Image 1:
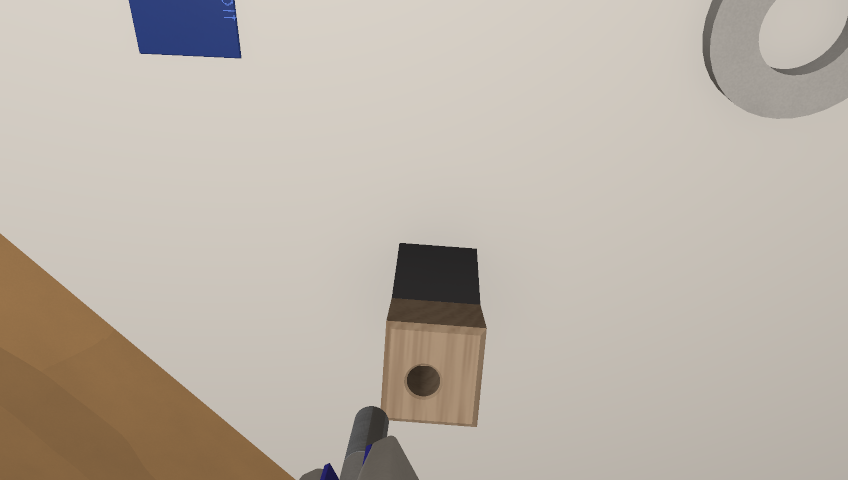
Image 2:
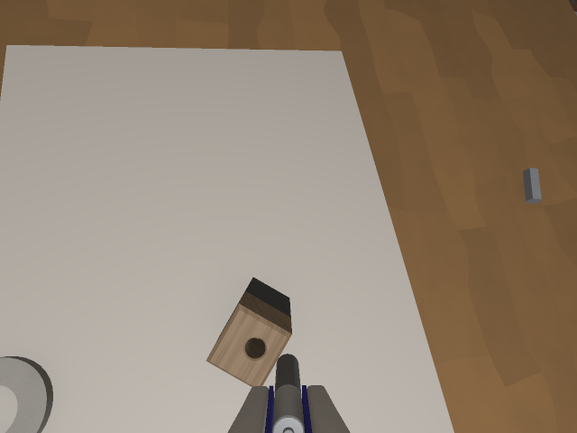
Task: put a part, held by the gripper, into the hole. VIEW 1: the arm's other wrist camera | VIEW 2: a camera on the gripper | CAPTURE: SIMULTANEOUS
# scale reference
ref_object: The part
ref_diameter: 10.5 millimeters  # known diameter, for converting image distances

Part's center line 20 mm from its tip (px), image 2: [287, 389]
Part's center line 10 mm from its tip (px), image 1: [368, 438]
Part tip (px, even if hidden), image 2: [287, 364]
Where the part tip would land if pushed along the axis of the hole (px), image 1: [376, 399]
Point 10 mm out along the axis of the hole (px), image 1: [422, 395]
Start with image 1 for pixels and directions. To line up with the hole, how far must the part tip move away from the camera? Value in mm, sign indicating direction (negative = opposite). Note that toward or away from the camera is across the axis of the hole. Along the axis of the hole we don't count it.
-8
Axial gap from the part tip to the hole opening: 15 mm
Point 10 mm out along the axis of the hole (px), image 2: [253, 357]
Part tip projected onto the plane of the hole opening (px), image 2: [287, 350]
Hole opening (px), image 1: [423, 381]
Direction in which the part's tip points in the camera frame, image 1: [0.01, -0.19, 0.98]
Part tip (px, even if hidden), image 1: [371, 421]
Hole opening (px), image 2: [255, 348]
